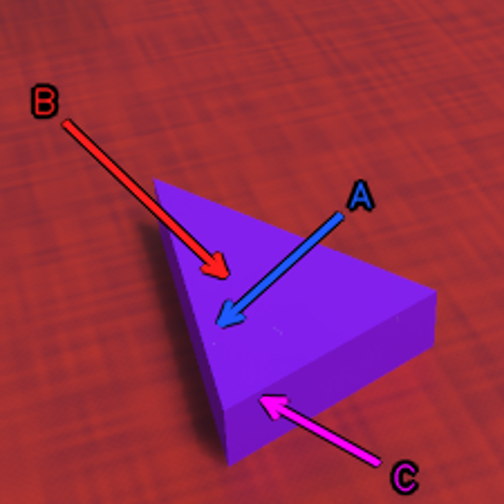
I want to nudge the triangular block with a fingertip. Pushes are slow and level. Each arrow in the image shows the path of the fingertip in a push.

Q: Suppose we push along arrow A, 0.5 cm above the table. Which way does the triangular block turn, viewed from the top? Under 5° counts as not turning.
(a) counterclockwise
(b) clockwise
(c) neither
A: a
